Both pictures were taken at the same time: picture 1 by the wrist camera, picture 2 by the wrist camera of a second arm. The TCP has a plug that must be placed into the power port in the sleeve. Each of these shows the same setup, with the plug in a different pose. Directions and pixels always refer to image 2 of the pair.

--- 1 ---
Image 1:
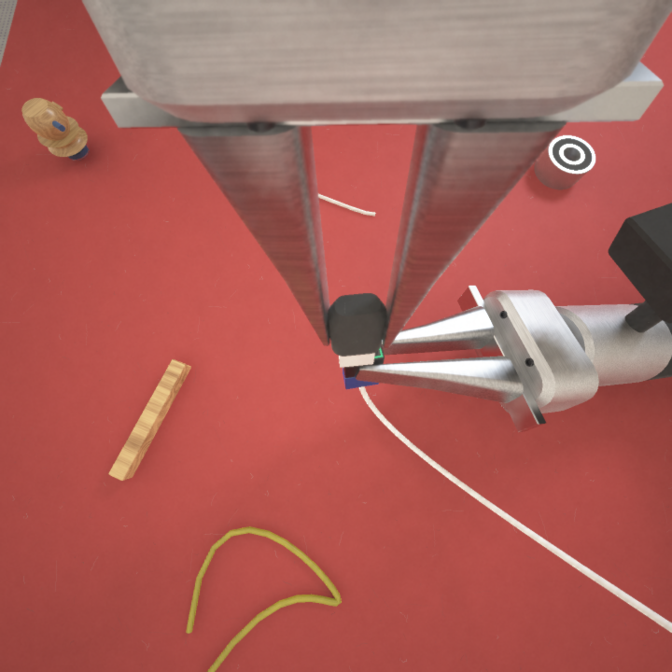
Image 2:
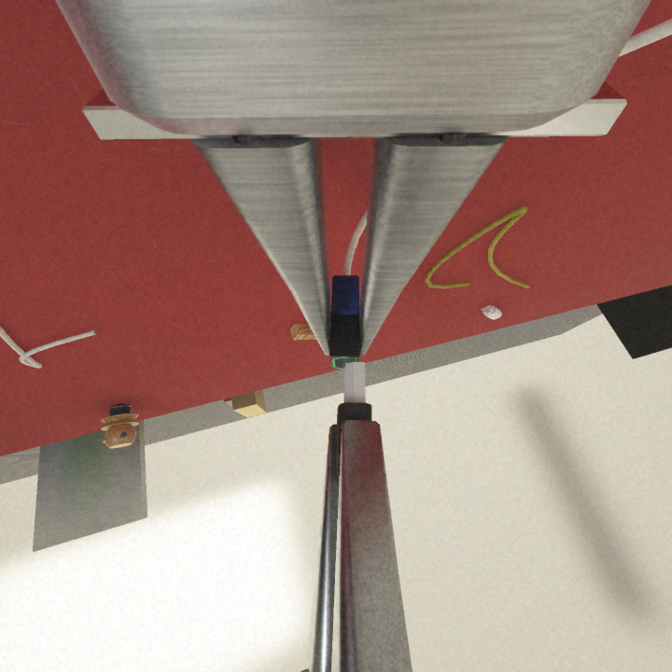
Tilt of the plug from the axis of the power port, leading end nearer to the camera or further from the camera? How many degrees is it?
0 deg

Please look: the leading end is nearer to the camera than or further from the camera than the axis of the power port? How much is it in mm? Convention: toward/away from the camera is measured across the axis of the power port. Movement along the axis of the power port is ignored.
5 mm further

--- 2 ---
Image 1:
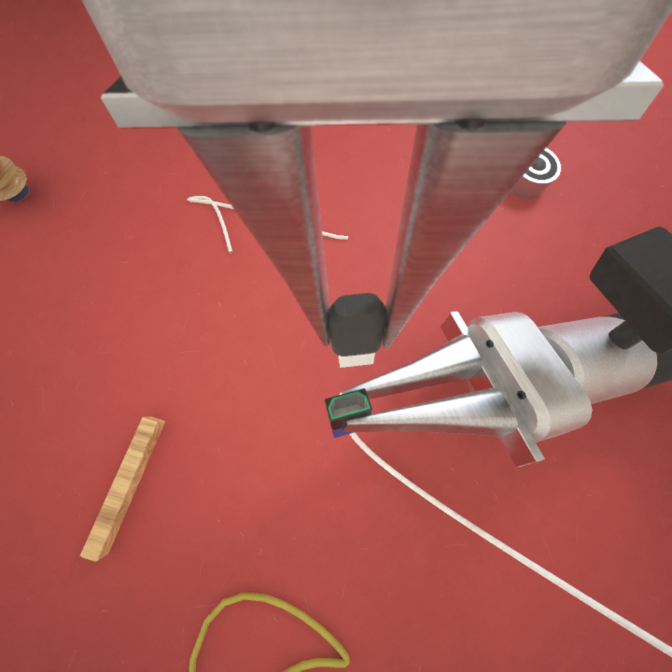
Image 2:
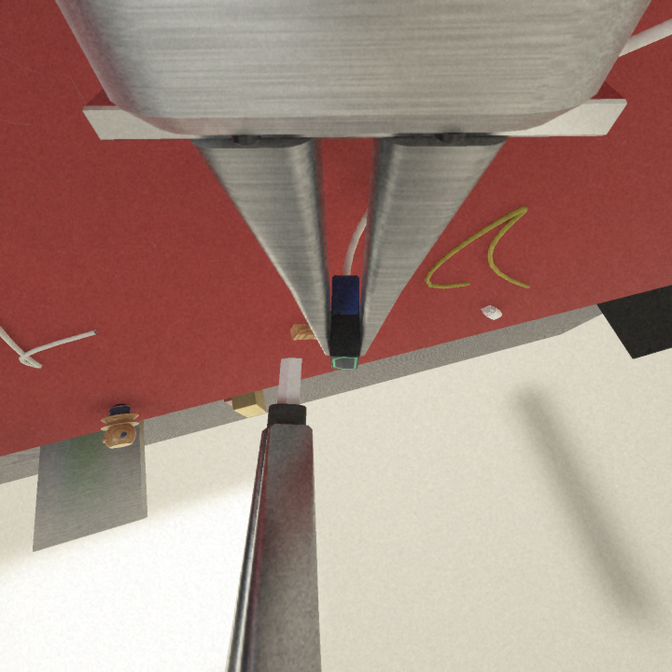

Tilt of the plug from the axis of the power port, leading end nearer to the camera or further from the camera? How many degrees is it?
0 deg

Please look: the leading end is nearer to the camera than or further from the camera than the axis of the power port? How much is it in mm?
9 mm nearer

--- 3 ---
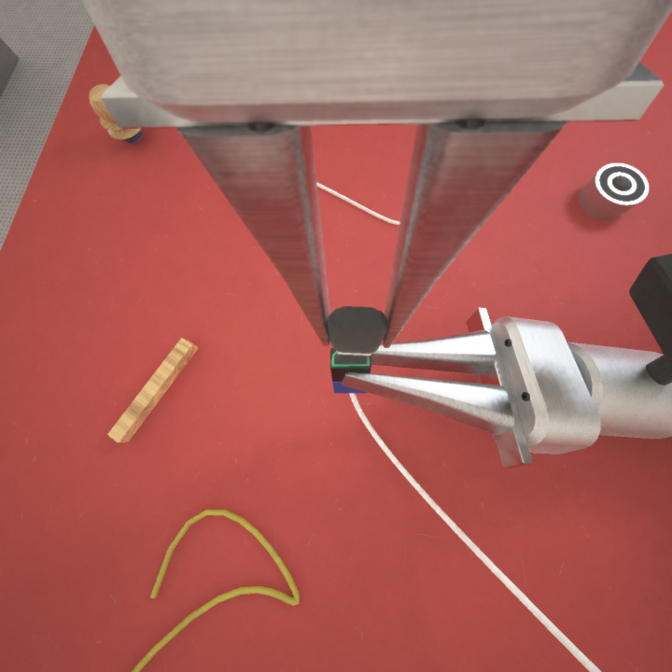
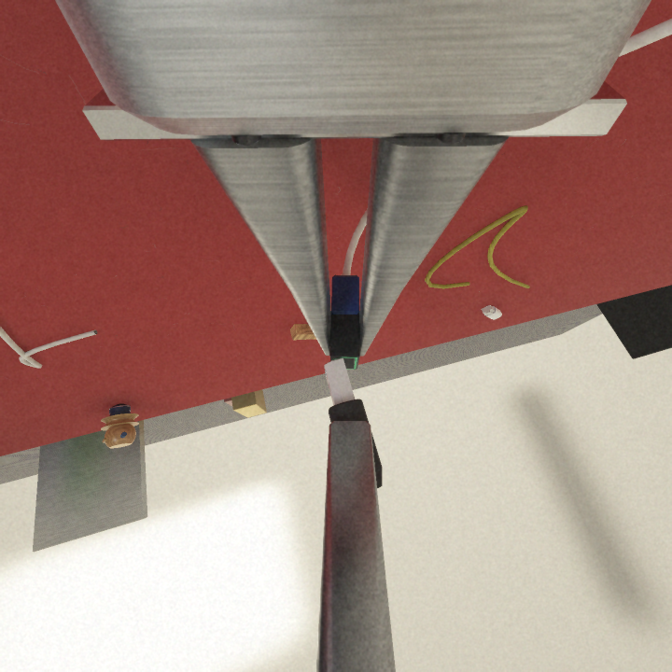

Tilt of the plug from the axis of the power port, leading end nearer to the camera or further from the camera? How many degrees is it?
1 deg further

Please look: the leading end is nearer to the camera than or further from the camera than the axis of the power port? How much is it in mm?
2 mm nearer
